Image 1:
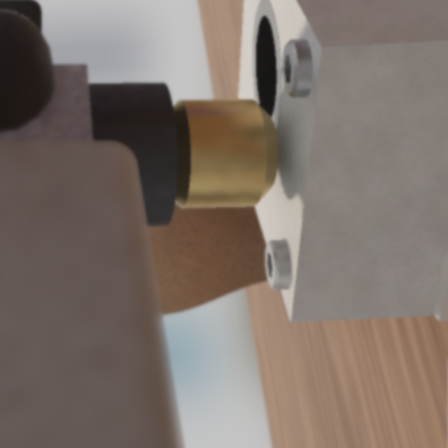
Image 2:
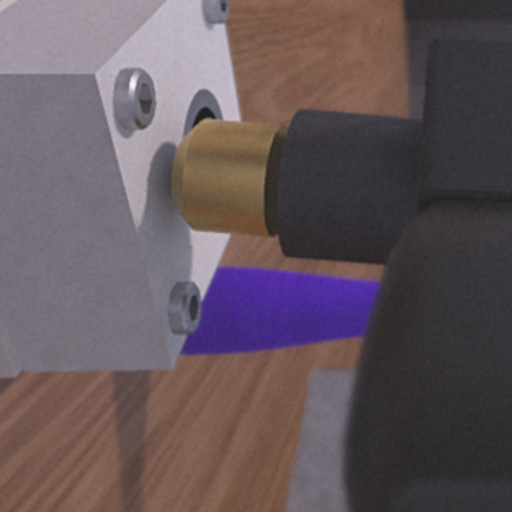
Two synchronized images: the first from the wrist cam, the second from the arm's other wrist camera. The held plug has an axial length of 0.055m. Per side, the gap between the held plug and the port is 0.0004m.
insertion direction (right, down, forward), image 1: [1.00, -0.05, -0.03]
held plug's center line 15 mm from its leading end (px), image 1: [156, 154]
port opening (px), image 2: [206, 158]
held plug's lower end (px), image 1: [267, 152]
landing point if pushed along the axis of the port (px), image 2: [170, 173]
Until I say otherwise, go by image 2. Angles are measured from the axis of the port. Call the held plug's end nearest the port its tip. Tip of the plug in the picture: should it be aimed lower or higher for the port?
lower
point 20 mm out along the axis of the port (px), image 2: [344, 157]
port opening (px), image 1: [265, 68]
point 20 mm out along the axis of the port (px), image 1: [126, 75]
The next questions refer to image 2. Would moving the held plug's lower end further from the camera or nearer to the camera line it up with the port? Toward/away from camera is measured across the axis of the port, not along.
further
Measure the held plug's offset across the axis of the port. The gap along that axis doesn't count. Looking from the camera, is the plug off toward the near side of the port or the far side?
Near side
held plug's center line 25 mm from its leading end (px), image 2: [381, 189]
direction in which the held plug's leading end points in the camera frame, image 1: [1.00, -0.02, 0.06]
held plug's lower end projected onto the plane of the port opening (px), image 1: [282, 151]
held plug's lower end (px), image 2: [186, 173]
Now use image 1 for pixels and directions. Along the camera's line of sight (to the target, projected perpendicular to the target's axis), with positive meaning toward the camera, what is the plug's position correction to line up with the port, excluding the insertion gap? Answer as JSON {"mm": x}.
{"mm": -8.5}
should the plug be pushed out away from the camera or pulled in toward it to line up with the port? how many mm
pushed out away from the camera, 8.5 mm
